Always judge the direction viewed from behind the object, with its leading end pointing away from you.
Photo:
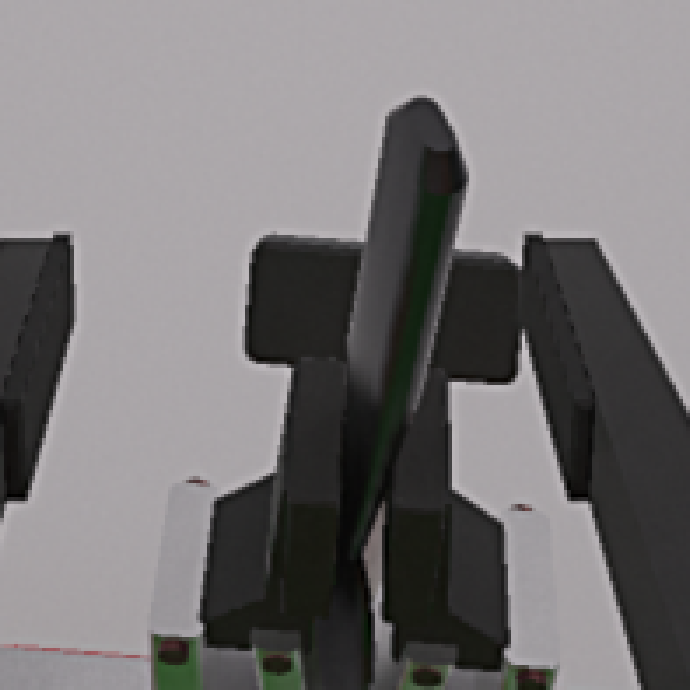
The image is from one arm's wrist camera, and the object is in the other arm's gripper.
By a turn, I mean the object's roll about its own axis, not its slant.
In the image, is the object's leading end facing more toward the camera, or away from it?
toward
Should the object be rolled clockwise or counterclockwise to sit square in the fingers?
counterclockwise
